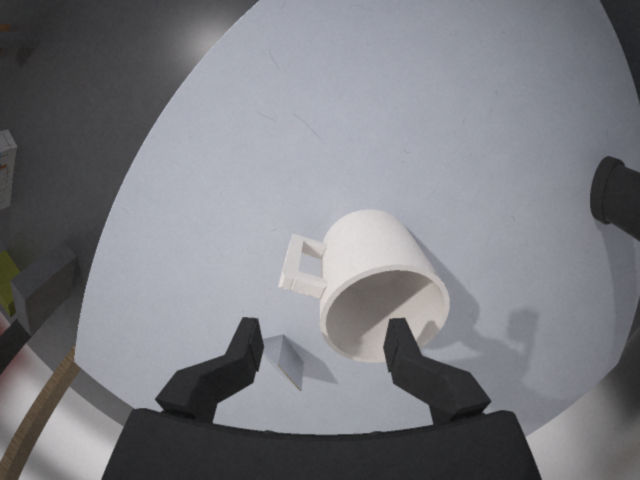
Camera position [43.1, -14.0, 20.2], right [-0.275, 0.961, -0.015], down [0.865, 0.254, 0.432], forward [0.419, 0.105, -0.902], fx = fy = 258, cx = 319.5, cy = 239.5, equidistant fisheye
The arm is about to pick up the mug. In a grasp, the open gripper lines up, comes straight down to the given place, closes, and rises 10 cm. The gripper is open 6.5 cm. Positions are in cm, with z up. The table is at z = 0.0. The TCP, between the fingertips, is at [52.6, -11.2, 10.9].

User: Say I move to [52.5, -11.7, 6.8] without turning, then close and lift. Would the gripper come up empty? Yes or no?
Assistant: No
